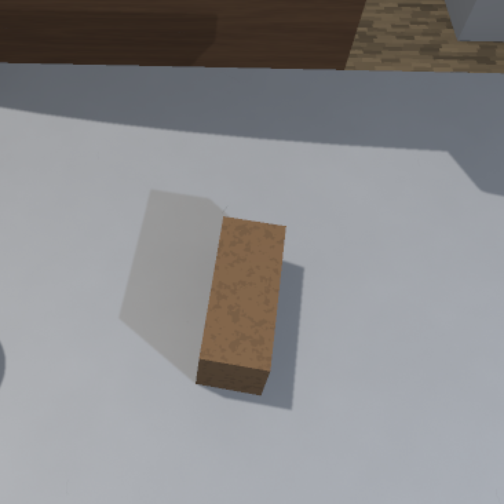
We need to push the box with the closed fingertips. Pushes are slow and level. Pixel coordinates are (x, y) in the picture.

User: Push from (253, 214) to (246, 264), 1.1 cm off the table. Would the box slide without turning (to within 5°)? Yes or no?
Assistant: Yes
